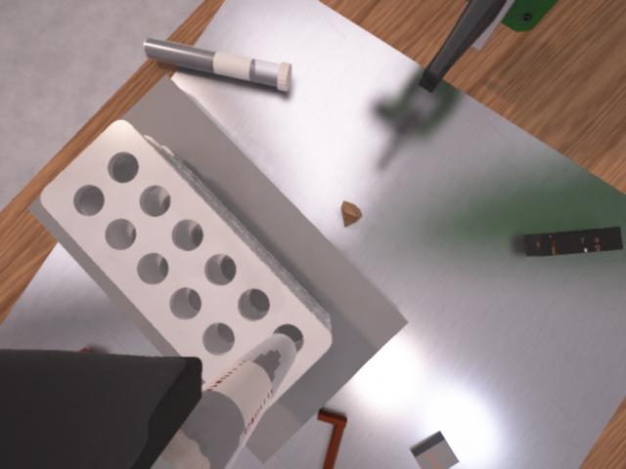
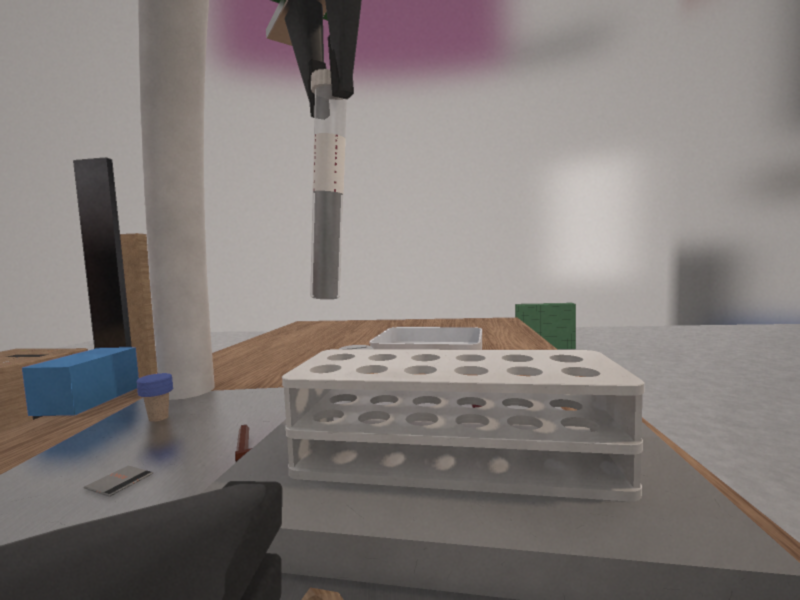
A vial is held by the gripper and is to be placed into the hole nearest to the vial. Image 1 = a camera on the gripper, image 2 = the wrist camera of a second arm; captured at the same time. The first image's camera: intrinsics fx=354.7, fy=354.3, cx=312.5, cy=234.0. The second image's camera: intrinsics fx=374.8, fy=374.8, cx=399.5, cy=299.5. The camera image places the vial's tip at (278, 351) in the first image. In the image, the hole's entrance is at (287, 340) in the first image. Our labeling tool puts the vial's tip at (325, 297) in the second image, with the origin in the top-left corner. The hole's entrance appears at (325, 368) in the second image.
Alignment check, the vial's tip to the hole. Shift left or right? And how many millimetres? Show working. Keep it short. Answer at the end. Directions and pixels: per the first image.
Tip at (278, 351), hole at (287, 340)
Gap along the axis ≈ 42.6 mm
Pushed straight in, it lands at (288, 330)
Its miss has a component of 0.7 px right
Scale that way ≈ 1.74 px/mm
Offset = 0.7 / 1.74 = 0.4 mm
So: left, 0.4 mm

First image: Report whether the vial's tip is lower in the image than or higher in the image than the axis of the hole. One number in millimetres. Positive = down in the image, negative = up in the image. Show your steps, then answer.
Tip at (278, 351), hole at (287, 340)
Gap along the axis ≈ 42.6 mm
Pushed straight in, it lands at (288, 330)
Its miss has a component of 9.8 px up in the image
Scale that way ≈ 1.76 px/mm
Offset = 9.8 / 1.76 = 5.6 mm
So: -5.6

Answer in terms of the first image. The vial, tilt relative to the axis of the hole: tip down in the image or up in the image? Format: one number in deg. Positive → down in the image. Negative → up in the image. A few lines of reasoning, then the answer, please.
Tip at (278, 351)
50 mm back along its center line: (250, 382)
If it were straight, that would be at (258, 397)
The difference has a component of 14.2 px up in the image
At about 3.23 px/mm, that's 14.2 / 3.23 = 4.4 mm
Its tail end leans asin(4.4 / 50) = 5° that way, so its tip points down in the image
So: 5

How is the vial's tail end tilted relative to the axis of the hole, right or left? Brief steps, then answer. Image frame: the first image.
Tip at (278, 351)
50 mm back along its center line: (250, 382)
If it were straight, that would be at (258, 397)
The difference has a component of 7.9 px left
At about 3.15 px/mm, that's 7.9 / 3.15 = 2.5 mm
Its tail end leans asin(2.5 / 50) = 3° that way, so its tip points right
So: left

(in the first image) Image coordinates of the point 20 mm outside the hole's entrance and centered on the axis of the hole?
(283, 350)

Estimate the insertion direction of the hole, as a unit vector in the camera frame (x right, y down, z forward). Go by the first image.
[0.03, 0.04, 1.00]

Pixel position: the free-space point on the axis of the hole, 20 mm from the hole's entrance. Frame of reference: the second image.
(323, 335)

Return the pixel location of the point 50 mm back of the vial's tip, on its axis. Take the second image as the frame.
(327, 207)

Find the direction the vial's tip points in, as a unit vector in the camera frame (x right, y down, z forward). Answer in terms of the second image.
[-0.06, 0.99, 0.13]

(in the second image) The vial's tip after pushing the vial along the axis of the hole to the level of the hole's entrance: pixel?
(329, 370)
